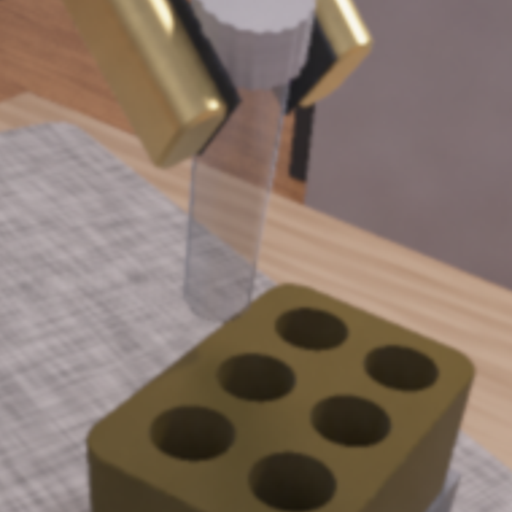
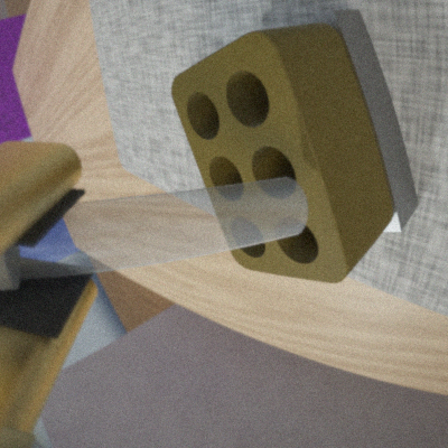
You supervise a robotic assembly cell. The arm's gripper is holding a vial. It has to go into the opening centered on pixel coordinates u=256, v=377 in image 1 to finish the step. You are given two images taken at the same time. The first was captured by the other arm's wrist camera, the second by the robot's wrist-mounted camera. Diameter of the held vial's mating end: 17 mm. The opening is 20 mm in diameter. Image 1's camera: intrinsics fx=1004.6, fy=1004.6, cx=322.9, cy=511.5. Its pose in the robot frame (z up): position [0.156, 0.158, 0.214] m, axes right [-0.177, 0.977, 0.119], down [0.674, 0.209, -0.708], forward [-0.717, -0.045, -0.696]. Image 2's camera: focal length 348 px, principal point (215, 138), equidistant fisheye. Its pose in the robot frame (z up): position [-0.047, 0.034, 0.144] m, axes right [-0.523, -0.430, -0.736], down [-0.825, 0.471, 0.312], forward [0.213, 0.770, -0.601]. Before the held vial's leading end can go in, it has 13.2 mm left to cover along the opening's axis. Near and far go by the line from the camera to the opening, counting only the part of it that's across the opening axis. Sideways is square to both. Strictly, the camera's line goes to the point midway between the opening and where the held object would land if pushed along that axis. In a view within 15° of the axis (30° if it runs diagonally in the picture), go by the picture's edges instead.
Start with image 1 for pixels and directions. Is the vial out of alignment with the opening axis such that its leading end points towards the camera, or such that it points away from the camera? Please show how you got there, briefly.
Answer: If it were straight, the vial would be seen about 57° from end-on
It's seen about 36° from end-on
Its back end leans 57 - 36 = 21° towards the camera, so its leading end points away from the camera
Answer: Away

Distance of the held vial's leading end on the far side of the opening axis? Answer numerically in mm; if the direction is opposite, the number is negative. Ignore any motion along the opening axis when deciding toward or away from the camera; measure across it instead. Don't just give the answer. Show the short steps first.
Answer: Image 1: leading end at (217, 295), opening at (256, 377)
Image 2: leading end at (292, 205), opening at (272, 173)
Let g be the gap along the axis, d the offset away from image 1's camera, and s the offset to the right in image 1
s ≈ -11.1 mm
In image 1 it looks 19.0 mm out along the axis: 0.8 g + 0.6 d + 0.02 s = 19.0
In image 2 it looks 11.0 mm across the axis (down is positive): 0.97 d + 0.25 s = 11.0
Solving: g = 13.4 mm, d = 14.2 mm
Answer: 14.2

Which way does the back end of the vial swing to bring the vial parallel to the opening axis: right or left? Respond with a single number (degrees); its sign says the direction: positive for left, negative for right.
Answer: 3
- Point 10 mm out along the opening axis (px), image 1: (259, 343)
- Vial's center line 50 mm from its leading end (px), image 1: (235, 149)
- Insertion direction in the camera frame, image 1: [-0.12, 0.71, 0.70]
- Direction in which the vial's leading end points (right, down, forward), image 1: [-0.17, 0.40, 0.90]
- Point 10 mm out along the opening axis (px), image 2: (253, 184)
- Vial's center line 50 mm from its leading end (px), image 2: (115, 233)
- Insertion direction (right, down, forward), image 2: [0.74, -0.31, 0.60]
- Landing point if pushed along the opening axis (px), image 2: (316, 187)
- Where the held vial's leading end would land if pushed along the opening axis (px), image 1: (215, 339)

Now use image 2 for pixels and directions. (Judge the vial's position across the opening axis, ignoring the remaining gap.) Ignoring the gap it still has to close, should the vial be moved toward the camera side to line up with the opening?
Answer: No

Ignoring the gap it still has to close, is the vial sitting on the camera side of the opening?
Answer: Yes
